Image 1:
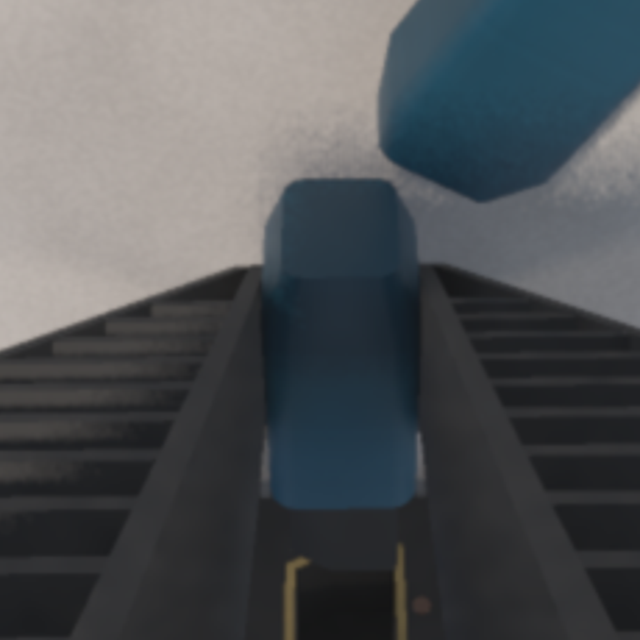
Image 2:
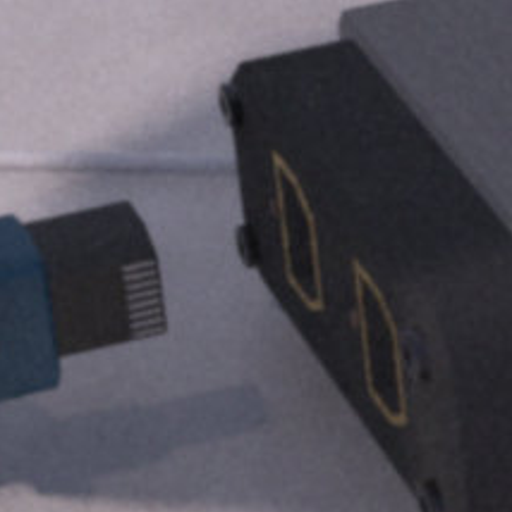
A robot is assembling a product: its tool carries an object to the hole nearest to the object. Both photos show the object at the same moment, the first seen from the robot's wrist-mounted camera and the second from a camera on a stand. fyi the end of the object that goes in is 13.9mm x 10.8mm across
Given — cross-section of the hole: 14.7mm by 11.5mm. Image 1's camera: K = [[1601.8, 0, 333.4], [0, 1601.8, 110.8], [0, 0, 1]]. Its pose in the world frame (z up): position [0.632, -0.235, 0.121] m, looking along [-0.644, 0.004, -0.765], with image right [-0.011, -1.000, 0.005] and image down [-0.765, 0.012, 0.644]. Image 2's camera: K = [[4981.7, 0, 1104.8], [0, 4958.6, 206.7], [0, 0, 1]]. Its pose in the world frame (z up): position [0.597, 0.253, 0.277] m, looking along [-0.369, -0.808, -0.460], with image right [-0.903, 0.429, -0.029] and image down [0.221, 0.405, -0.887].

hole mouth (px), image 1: [345, 607]
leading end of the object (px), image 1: [343, 515]
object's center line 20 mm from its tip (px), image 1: [342, 391]
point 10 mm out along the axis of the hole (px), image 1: [344, 555]
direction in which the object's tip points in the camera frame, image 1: [0.01, 0.76, 0.64]
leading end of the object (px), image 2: [150, 273]
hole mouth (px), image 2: [299, 239]
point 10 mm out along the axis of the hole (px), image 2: [213, 259]
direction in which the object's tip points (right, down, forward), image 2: [0.90, -0.22, 0.37]
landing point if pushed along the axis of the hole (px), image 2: [299, 239]
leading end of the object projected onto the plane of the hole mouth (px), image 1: [344, 607]
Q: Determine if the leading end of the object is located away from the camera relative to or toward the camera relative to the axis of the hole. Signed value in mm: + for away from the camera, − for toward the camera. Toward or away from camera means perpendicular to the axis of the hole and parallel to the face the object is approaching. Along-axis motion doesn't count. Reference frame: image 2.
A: 0
